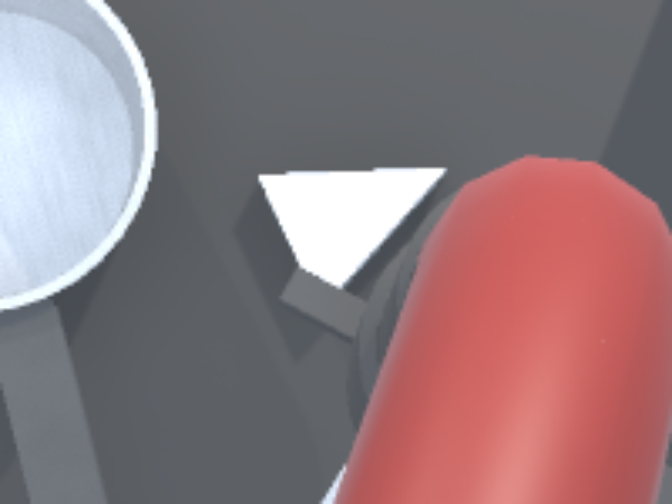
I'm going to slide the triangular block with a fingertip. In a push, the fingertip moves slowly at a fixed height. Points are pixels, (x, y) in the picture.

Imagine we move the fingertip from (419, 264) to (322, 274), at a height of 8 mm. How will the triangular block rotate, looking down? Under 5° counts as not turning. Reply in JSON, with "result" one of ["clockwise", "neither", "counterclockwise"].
{"result": "clockwise"}
